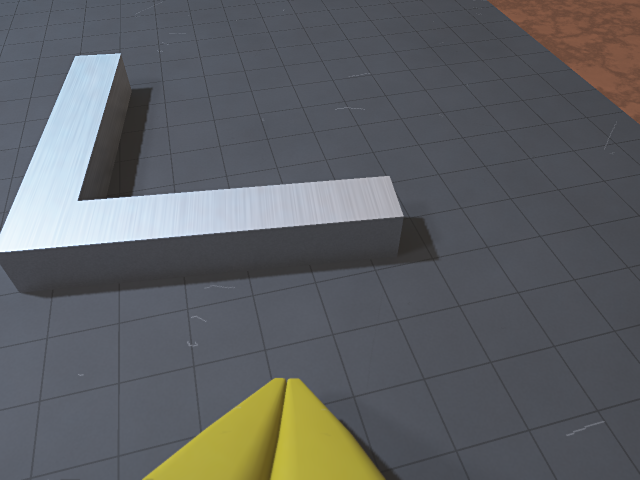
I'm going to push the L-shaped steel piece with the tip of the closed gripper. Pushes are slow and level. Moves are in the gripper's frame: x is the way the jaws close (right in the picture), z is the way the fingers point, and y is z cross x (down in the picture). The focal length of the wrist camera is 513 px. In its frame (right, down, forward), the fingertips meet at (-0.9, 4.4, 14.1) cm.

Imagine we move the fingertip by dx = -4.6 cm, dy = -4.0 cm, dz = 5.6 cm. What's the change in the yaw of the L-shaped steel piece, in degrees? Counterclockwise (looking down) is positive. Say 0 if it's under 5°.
0

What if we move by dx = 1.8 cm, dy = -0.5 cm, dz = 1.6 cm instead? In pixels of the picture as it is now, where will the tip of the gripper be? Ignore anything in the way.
(351, 358)

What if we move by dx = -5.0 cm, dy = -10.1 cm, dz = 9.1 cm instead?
(184, 63)
